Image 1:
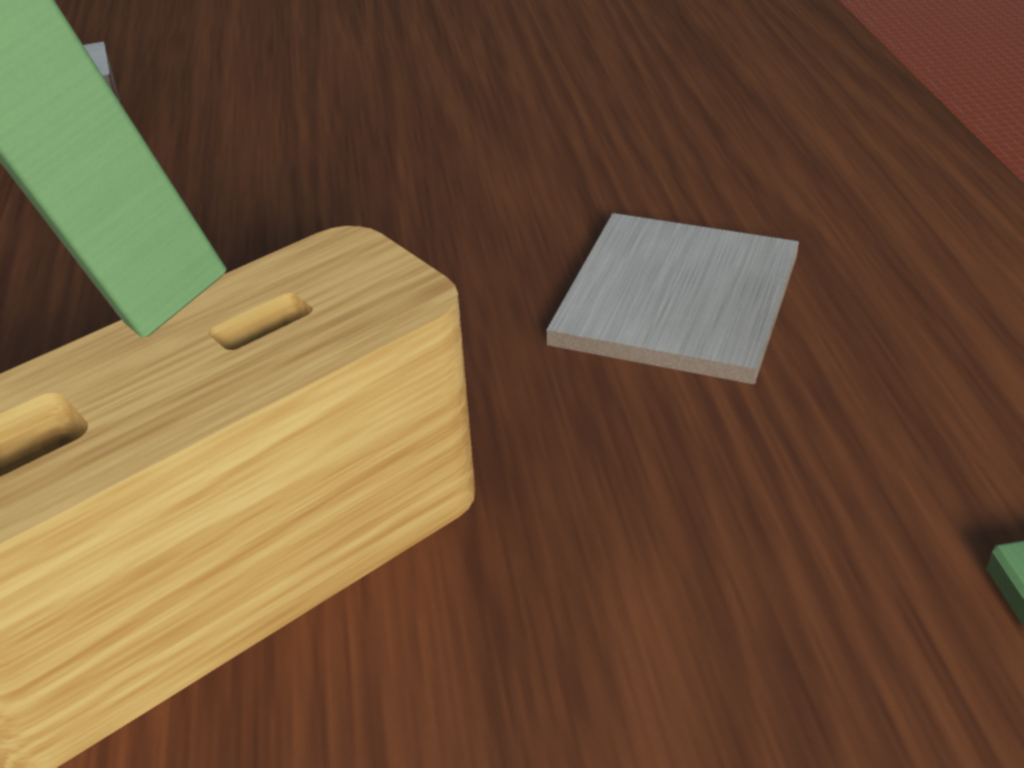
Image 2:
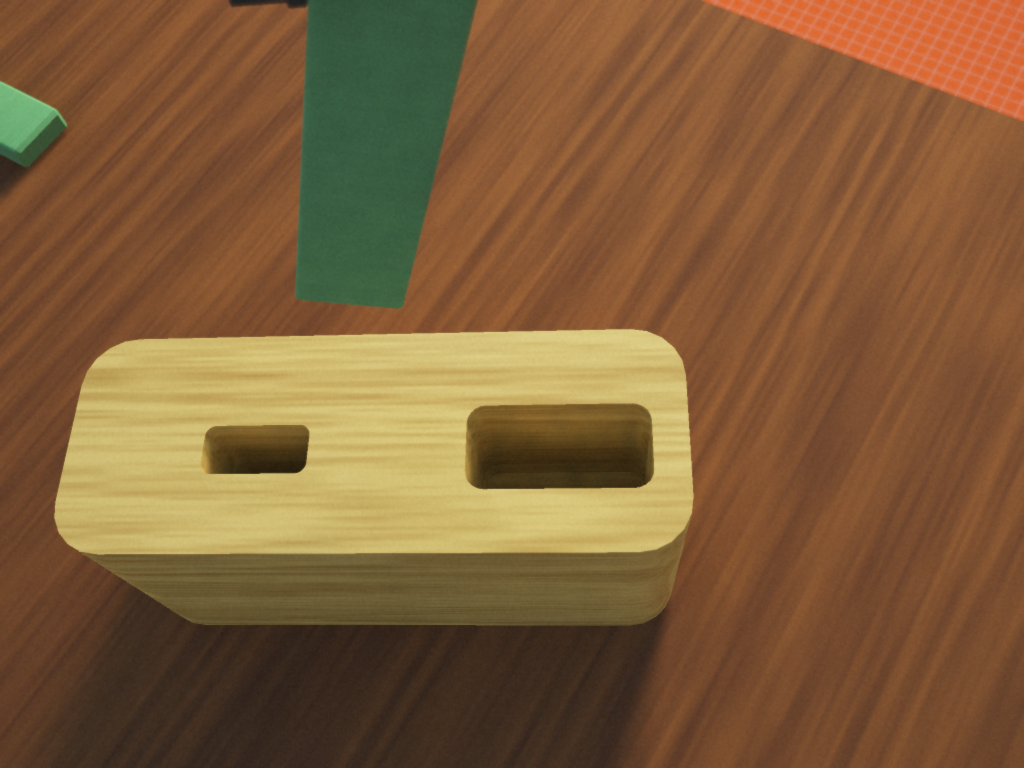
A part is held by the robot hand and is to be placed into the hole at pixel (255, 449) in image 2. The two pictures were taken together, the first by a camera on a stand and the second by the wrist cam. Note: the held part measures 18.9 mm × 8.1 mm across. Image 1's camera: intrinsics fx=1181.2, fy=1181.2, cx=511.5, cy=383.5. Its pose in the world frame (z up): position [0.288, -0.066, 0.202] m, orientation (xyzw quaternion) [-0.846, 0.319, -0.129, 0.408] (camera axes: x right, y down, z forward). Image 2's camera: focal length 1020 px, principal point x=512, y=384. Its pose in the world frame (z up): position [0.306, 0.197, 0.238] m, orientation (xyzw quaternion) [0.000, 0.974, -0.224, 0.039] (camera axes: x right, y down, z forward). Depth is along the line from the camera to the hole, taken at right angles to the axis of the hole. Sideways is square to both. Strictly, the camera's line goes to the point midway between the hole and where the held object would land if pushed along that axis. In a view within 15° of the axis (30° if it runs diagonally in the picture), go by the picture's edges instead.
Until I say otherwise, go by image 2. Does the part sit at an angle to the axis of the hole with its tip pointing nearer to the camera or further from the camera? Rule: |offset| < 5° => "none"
further
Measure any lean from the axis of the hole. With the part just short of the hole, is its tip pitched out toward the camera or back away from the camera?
Back away from the camera
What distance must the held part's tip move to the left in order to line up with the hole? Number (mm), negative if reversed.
29.9
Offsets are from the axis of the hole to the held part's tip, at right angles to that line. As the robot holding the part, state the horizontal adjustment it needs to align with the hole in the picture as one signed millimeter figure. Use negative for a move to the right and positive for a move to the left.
+29.9 mm
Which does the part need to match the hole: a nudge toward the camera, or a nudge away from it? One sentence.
It needs a nudge toward the camera.
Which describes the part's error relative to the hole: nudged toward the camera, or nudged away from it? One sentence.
It's nudged away from the camera.
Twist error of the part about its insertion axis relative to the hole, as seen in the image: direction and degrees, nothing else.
counterclockwise 2.0°
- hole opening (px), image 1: x=261, y=320
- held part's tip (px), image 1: x=178, y=299
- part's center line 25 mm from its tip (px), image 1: x=103, y=192
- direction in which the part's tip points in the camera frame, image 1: [0.27, 0.62, 0.73]
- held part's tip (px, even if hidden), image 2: x=350, y=287
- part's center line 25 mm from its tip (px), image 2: x=361, y=208
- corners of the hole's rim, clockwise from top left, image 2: x=206, y=426, x=310, y=424, x=305, y=473, x=198, y=474
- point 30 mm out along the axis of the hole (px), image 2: x=201, y=381
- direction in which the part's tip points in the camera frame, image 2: [-0.21, 0.41, 0.89]
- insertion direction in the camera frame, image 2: [0.08, 0.44, 0.90]
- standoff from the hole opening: 26.8 mm
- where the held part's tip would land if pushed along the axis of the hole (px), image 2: x=379, y=357
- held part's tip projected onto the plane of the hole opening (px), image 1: x=209, y=415
